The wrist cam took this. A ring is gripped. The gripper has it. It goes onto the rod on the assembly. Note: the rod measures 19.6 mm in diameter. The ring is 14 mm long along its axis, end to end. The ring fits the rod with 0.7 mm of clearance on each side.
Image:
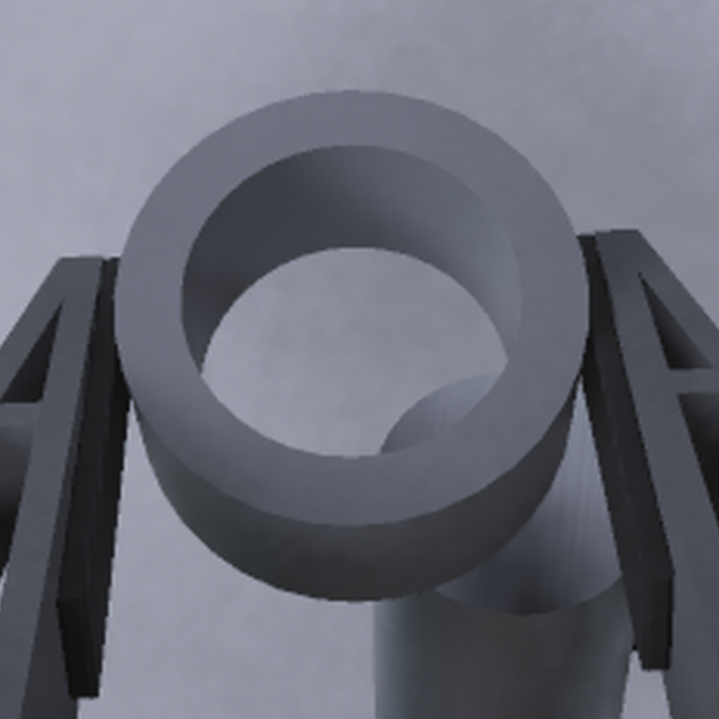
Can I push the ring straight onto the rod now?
No. Tilt the ring's back end 13° away from the camera, pivoting on its leading end. Shift the ring 11 mm right and 1 mm towards the camera. Then guide it straight on.
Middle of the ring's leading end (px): (355,387)
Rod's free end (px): (513,487)
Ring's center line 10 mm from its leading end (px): (352,324)
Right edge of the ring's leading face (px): (572,396)
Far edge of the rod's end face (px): (512,373)
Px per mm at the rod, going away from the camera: 12.3
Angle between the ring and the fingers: 61°
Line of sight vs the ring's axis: 23°
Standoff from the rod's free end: 9 mm
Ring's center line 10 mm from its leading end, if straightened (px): (353,292)
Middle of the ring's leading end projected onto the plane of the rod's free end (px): (356,467)
